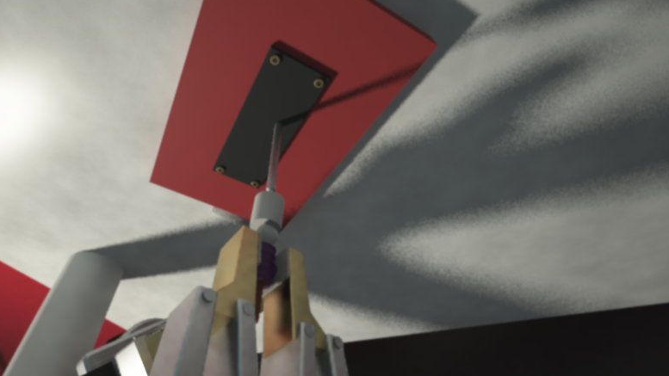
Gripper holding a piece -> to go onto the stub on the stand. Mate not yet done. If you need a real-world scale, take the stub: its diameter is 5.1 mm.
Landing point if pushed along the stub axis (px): (270, 191)

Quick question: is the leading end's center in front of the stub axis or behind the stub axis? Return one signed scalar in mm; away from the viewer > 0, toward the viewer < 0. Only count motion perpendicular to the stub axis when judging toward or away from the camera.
0
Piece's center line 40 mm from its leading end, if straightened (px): (262, 263)
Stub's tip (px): (270, 191)

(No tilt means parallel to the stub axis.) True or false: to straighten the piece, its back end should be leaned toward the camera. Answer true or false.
true
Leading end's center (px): (269, 200)
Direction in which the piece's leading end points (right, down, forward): [0.12, -0.77, 0.63]
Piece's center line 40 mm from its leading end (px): (258, 267)
